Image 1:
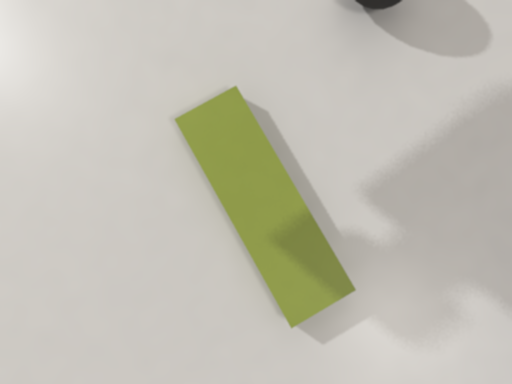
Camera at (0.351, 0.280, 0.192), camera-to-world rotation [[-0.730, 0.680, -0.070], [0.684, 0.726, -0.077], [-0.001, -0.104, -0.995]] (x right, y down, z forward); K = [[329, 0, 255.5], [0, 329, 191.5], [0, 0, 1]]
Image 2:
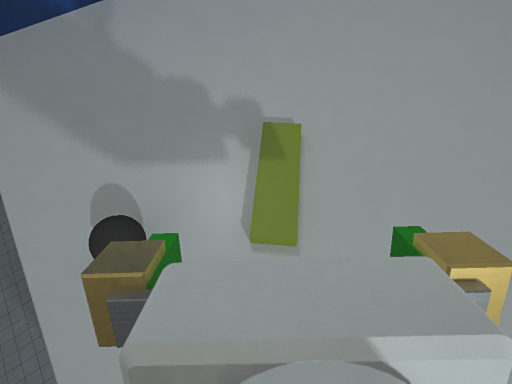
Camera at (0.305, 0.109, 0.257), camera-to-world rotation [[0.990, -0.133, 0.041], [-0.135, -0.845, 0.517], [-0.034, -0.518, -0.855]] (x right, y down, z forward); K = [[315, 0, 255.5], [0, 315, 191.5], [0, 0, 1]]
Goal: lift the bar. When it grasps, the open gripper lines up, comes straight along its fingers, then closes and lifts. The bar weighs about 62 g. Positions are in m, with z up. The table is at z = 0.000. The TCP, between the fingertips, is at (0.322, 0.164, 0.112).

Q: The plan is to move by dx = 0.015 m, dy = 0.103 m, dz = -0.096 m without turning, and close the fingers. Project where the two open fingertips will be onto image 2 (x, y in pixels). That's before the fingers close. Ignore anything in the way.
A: (221, 180) and (331, 177)

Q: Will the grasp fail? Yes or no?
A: No

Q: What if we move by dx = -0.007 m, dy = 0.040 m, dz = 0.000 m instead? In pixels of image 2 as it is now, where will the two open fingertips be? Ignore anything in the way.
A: (169, 184) and (352, 178)

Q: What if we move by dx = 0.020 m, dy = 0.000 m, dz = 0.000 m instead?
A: (222, 245) and (429, 239)

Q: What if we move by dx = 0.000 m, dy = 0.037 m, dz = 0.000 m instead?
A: (180, 188) and (365, 182)

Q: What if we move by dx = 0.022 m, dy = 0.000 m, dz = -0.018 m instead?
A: (229, 257) and (417, 252)

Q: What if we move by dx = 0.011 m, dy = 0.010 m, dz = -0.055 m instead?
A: (217, 263) and (372, 259)

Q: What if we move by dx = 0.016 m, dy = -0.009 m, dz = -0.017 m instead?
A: (220, 273) and (414, 268)

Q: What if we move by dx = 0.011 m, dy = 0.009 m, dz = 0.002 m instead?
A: (201, 229) and (404, 223)
